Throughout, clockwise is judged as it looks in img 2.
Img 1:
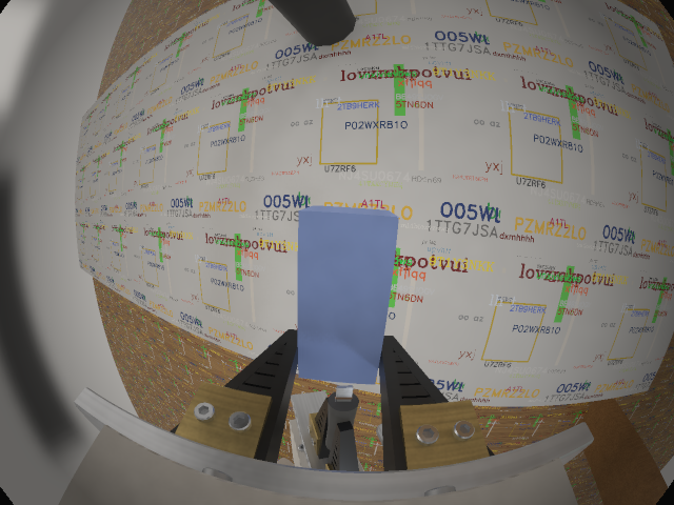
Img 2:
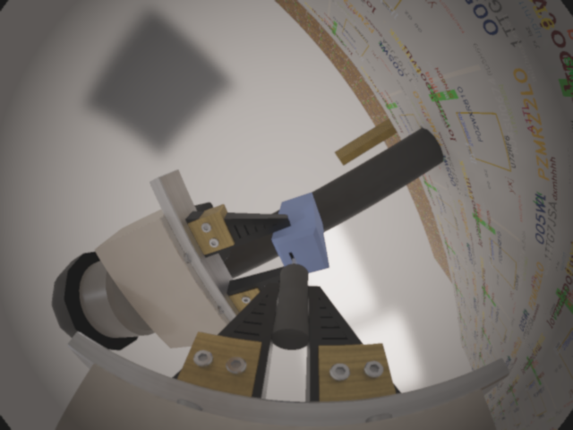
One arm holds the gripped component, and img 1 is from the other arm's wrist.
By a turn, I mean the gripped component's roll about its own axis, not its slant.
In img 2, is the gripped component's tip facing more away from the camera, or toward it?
Away

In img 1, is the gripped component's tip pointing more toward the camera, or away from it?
Toward

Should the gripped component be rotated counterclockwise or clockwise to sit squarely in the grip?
Clockwise
